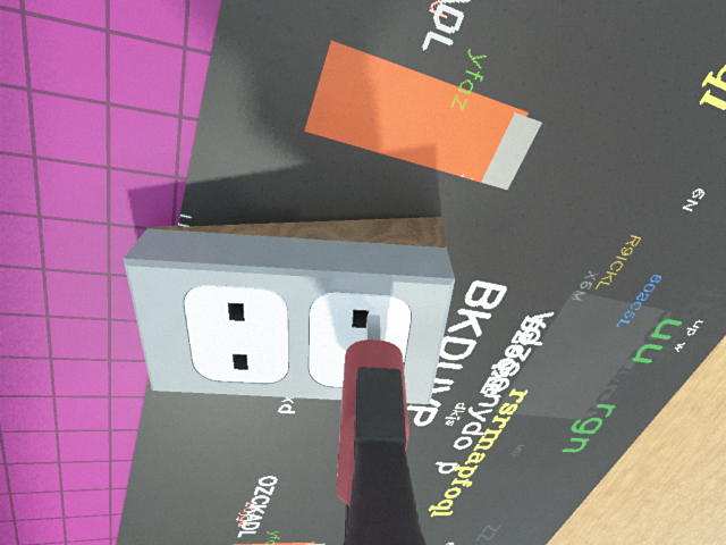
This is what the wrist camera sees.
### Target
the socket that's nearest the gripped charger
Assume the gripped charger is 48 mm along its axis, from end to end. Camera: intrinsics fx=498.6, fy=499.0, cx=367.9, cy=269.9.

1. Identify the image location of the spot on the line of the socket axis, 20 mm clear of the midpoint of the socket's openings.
(357, 387)
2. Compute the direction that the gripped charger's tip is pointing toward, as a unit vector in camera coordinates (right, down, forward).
[0.00, -0.56, 0.83]
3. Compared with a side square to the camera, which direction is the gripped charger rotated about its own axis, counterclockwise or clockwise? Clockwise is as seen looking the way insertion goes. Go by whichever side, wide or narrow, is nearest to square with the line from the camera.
Clockwise
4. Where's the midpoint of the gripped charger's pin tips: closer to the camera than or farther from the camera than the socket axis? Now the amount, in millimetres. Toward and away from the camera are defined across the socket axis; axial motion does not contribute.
Closer, 1.7 mm
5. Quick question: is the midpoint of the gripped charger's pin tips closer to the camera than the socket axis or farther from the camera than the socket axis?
Closer
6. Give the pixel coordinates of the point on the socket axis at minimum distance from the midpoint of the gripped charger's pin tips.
(358, 350)
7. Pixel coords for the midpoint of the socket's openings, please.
(358, 344)
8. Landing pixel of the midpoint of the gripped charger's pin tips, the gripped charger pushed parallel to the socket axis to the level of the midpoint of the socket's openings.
(370, 340)
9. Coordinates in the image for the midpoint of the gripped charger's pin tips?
(370, 346)
